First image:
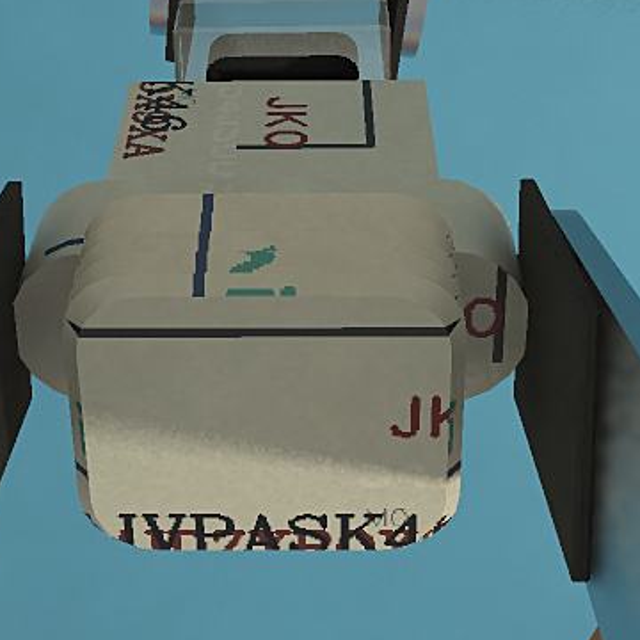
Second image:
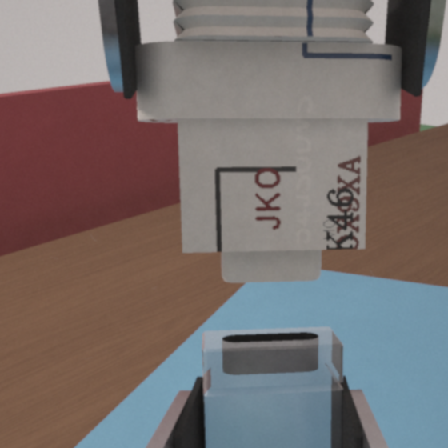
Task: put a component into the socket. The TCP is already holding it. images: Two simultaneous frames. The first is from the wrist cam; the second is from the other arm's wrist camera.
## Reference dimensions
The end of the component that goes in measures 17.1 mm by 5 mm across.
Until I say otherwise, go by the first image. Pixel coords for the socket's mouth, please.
(282, 76)

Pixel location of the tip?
(279, 108)

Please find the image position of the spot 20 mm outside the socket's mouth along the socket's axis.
(278, 169)

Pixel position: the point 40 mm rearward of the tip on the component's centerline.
(269, 349)

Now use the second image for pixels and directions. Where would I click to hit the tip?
(271, 279)

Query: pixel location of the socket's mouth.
(270, 337)

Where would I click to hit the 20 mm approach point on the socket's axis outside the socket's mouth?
(269, 225)

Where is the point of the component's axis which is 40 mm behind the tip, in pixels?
(269, 32)

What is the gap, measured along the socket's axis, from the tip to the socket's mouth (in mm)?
11 mm

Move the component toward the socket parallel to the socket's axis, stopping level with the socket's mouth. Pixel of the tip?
(272, 340)

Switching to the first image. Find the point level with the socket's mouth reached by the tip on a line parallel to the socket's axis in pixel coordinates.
(281, 61)

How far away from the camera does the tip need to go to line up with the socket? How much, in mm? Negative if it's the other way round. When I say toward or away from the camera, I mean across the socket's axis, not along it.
2

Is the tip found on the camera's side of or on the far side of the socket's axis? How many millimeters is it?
camera's side, 2 mm

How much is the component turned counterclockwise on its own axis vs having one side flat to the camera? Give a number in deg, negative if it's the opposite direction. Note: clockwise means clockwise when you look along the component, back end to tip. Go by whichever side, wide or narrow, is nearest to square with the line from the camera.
3

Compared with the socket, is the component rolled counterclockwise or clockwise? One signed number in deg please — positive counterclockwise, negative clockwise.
0

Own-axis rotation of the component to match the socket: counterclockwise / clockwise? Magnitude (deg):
0°
